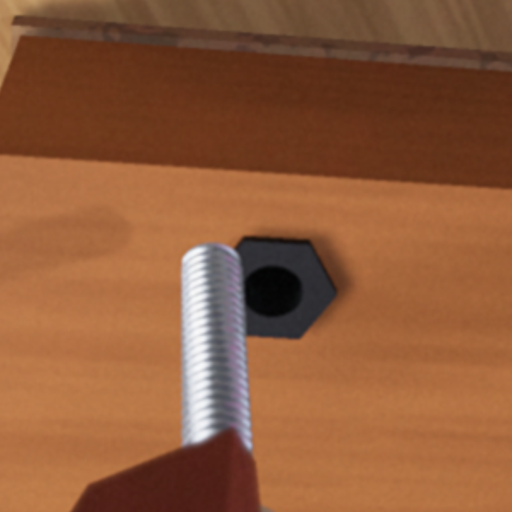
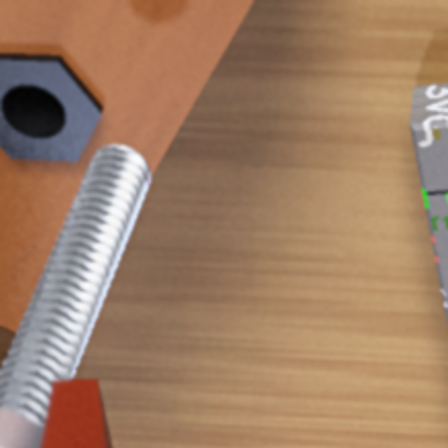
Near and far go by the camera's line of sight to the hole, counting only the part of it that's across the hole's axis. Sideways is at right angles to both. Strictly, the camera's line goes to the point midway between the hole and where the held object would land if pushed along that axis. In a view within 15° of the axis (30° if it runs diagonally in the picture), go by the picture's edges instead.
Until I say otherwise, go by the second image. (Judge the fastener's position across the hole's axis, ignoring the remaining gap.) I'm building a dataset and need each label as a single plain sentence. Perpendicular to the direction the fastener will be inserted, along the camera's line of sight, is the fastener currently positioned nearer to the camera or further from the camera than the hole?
It is positioned nearer to the camera.

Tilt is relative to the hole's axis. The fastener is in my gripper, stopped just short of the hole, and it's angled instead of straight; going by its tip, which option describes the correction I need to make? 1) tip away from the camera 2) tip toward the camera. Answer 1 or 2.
1

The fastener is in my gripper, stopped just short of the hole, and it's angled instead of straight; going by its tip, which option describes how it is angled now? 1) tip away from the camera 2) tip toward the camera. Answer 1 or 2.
2

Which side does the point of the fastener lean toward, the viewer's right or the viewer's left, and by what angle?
The viewer's right, 4.7°

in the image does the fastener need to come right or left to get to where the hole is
left

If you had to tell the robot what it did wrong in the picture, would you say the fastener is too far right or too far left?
I'd say it's too far right.

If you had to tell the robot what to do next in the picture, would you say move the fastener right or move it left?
I'd say move it left.
